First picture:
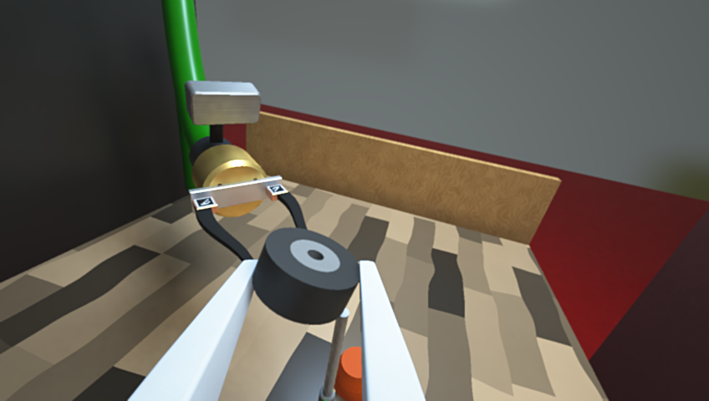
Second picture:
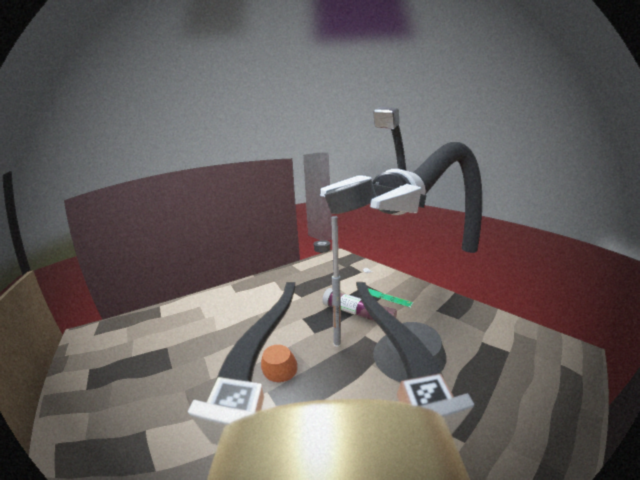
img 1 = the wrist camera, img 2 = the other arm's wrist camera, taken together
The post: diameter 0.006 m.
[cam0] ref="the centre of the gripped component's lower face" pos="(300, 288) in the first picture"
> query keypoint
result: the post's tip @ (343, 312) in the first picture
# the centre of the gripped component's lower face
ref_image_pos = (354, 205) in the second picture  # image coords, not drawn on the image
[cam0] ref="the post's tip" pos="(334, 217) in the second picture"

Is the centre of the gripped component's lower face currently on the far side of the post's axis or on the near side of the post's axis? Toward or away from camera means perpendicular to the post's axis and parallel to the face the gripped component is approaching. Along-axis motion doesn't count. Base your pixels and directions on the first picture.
Near side
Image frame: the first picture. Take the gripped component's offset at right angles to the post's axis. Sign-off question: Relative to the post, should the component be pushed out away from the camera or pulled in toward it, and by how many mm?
Out away from the camera, 1.0 mm
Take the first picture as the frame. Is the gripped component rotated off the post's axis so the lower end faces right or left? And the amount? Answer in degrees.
15.2 degrees left
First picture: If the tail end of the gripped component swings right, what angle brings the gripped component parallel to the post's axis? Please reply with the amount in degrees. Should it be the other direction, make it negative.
-15.2
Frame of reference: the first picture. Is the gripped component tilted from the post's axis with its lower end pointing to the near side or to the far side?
Near side
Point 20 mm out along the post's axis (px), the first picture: (349, 281)
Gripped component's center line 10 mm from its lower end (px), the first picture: (308, 270)
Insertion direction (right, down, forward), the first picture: [-0.16, 0.89, 0.43]
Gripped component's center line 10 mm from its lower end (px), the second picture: (350, 195)
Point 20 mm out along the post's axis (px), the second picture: (333, 197)
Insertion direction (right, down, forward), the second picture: [0.05, 0.95, 0.32]
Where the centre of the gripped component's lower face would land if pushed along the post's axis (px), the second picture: (354, 219)
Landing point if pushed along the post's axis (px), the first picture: (298, 308)
